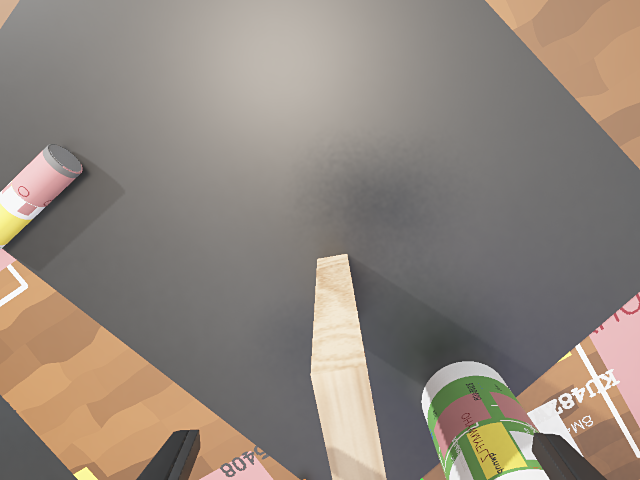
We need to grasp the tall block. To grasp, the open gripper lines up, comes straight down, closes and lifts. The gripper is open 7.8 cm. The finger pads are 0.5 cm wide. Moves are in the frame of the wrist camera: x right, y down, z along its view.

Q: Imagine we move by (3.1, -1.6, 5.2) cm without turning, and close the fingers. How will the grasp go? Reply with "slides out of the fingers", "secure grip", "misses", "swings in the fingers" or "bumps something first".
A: bumps something first

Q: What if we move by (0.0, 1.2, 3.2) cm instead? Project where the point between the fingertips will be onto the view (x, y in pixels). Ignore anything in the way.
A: (355, 431)

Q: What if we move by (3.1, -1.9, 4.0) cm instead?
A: (448, 325)

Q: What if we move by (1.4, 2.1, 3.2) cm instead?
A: (400, 461)

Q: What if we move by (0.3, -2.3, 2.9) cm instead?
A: (365, 320)

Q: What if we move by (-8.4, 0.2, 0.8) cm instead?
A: (32, 432)

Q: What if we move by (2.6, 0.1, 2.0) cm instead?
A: (452, 409)

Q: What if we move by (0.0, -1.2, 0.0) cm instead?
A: (365, 390)

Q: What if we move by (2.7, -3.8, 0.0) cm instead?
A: (481, 280)
